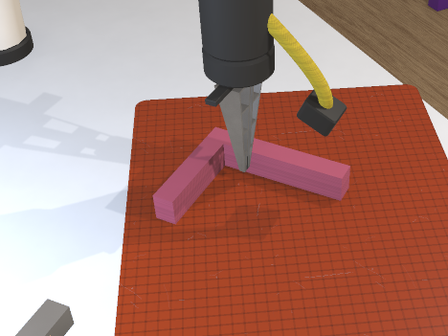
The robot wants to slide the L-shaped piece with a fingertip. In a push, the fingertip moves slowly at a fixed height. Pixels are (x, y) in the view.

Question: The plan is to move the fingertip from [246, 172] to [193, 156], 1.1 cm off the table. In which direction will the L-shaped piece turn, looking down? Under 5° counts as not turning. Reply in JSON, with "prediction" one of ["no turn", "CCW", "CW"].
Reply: {"prediction": "no turn"}
